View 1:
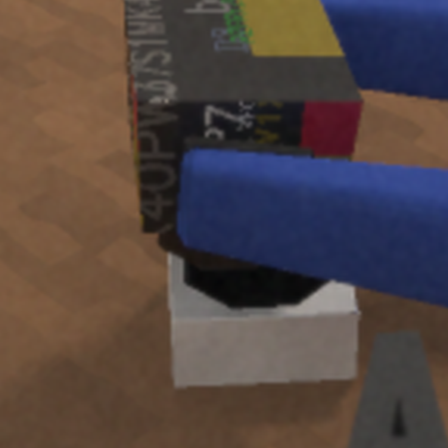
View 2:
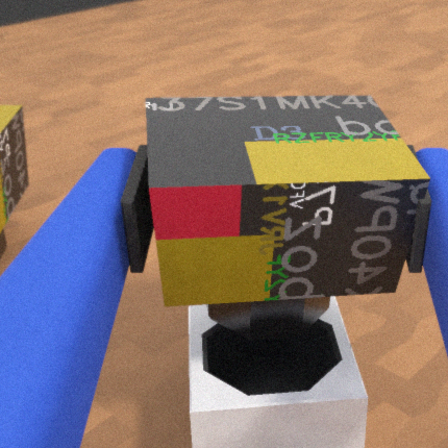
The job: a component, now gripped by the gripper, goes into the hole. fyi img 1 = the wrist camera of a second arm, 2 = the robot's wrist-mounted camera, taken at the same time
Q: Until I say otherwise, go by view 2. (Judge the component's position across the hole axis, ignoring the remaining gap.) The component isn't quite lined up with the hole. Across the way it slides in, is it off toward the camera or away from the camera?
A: away
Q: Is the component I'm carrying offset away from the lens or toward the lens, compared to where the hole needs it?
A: It's offset away from the lens.
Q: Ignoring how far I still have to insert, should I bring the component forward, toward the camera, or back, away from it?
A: I should bring it forward.
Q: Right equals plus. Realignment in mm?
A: 1.0 mm
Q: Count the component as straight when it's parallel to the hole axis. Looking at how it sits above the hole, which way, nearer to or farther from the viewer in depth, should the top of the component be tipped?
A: Away from the viewer
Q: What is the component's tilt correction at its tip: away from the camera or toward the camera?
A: The tip needs 3° toward the camera.
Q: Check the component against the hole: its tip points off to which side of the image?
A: Left
